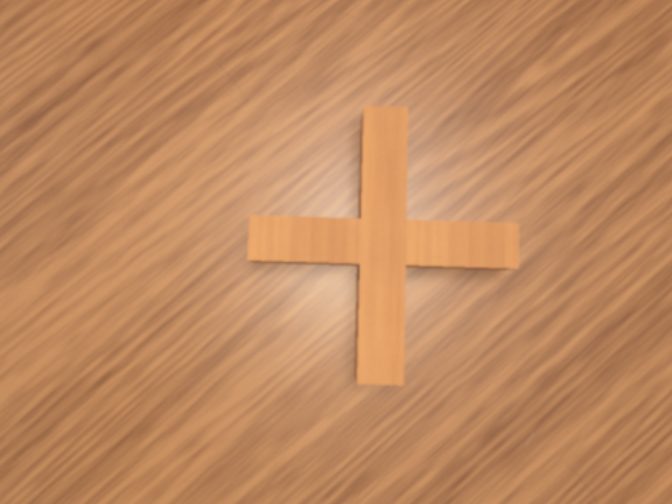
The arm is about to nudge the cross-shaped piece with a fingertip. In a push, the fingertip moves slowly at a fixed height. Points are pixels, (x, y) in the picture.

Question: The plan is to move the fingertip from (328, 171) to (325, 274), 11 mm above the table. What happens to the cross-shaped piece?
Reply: It slides, and turns counterclockwise by about 30° (seen from above).
